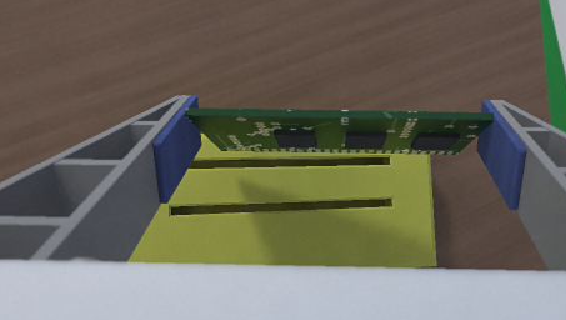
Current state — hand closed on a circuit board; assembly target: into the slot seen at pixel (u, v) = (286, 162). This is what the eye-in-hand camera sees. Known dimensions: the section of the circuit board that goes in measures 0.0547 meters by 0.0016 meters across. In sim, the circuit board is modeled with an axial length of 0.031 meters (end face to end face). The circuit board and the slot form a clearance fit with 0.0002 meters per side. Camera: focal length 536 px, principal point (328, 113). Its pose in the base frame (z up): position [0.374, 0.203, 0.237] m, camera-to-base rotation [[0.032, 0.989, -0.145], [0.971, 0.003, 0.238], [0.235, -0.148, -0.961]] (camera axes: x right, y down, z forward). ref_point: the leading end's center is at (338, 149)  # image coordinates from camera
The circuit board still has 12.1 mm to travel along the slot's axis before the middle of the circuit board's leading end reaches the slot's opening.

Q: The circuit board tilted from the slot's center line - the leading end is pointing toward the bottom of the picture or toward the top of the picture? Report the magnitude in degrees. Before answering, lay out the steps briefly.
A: Leading end at (338, 149)
30 mm back along its center line: (338, 115)
If it were straight, that would be at (380, 135)
The difference has a component of 19.7 px toward the top of the picture
At about 5.54 px/mm, that's 19.7 / 5.54 = 3.6 mm
Its back end leans asin(3.6 / 30) = 7° that way, so its leading end points toward the bottom of the picture
=> Down, 7 deg

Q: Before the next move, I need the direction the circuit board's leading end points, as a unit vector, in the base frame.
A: [0.13, 0.24, -0.96]

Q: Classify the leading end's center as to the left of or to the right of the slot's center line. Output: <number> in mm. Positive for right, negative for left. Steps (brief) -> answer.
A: Leading end at (338, 149), slot at (286, 162)
Gap along the axis ≈ 12.1 mm
Pushed straight in, it lands at (326, 153)
Its miss has a component of 40.1 px right
Scale that way ≈ 3.9 px/mm
Offset = 40.1 / 3.9 = 10.3 mm
=> 10.3

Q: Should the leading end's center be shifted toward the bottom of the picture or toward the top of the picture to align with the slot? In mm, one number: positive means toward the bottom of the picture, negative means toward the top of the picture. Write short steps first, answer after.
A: Leading end at (338, 149), slot at (286, 162)
Gap along the axis ≈ 12.1 mm
Pushed straight in, it lands at (326, 153)
Its miss has a component of 9.8 px toward the top of the picture
Scale that way ≈ 3.97 px/mm
Offset = 9.8 / 3.97 = 2.5 mm
=> 2.5

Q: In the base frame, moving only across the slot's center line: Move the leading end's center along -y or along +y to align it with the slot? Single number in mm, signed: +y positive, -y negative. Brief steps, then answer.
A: Move right ≈ -10.3 mm, along [0.03, 1.00, 0.00]
Move toward the bottom of the picture ≈ 2.5 mm, along [1.00, -0.03, 0.00]
y: -10.3 × 1.0 + 2.5 × -0.03 = -10.4 mm
=> -10.4

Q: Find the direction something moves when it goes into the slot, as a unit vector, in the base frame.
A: [0.00, 0.00, -1.00]

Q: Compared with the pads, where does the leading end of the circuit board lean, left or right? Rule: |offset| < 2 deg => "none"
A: none

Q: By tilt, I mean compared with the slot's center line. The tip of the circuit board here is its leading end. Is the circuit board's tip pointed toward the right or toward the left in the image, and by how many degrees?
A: Toward the right, 14°

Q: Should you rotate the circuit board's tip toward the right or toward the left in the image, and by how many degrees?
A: Toward the left, 14°

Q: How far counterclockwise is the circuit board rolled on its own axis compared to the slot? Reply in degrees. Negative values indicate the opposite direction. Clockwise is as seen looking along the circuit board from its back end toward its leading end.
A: -4

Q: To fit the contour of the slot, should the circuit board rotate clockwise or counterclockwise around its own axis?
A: Counterclockwise

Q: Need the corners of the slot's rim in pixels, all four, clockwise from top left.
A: (173, 160), (389, 157), (389, 164), (172, 169)

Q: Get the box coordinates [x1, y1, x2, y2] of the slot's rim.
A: [172, 157, 389, 169]

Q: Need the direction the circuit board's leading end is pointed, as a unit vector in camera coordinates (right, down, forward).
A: [0.02, 0.27, 0.96]
